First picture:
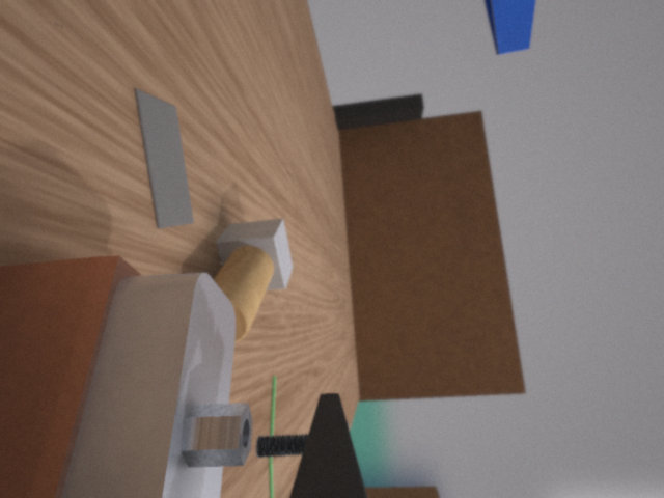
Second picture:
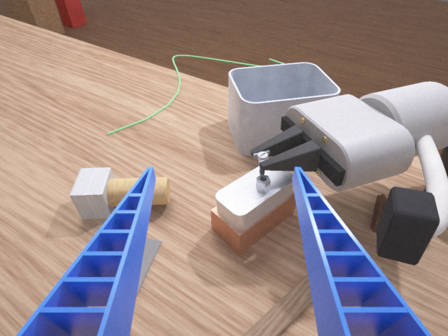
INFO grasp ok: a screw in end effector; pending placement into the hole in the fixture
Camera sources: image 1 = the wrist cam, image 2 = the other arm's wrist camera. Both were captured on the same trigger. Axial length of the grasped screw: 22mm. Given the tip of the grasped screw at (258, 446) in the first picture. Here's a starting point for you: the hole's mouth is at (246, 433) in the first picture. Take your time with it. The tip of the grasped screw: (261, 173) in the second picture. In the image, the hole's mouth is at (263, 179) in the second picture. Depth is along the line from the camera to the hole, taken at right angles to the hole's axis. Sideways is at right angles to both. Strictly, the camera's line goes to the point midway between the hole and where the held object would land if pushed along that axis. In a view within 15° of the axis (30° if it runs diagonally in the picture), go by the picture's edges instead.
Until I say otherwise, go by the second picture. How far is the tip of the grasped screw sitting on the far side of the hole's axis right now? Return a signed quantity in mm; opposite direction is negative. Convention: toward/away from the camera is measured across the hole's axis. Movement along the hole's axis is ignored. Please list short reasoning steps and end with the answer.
The second picture: tip at (261, 173), hole at (263, 179)
The first picture: tip at (258, 446), hole at (246, 433)
Let g be the gap along the axis, d the offset away from the second picture's camera, and s the offset to the right in the second picture
s ≈ -1.4 mm
In the second picture it looks 4.8 mm out along the axis: 0.75 g + 0.67 d = 4.8
In the first picture it looks 3.0 mm across the axis (down is positive): 0.77 d + 0.64 s = 3.0
Solving: g = 1.9 mm, d = 5.1 mm
=> 5.1
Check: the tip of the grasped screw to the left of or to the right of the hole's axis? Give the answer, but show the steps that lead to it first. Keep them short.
Tip at (261, 173), hole at (263, 179)
Gap along the axis ≈ 2.0 mm
Pushed straight in, it lands at (261, 175)
Its miss has a component of 1.5 px left
Scale that way ≈ 1.12 px/mm
Offset = 1.5 / 1.12 = 1.3 mm
=> left
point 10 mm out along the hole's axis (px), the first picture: (288, 431)
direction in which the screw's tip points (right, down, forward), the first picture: [-1.00, 0.06, 0.03]
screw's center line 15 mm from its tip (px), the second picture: (262, 160)
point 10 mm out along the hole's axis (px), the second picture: (263, 170)
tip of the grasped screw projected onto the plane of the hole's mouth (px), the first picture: (249, 446)
